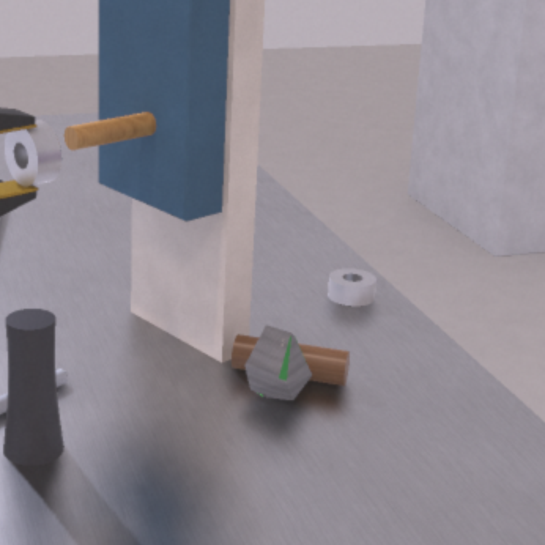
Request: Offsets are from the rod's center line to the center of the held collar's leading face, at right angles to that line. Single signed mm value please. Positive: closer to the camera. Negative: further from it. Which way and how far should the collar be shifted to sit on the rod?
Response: -8.1
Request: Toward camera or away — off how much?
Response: 8.1 mm toward the camera.
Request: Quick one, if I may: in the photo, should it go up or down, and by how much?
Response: Up, 3.1 mm
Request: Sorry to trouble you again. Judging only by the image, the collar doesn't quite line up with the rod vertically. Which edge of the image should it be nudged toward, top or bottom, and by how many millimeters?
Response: Top, 3.1 mm
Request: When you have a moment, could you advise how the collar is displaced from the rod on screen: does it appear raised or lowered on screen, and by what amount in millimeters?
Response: Lowered, 3.1 mm
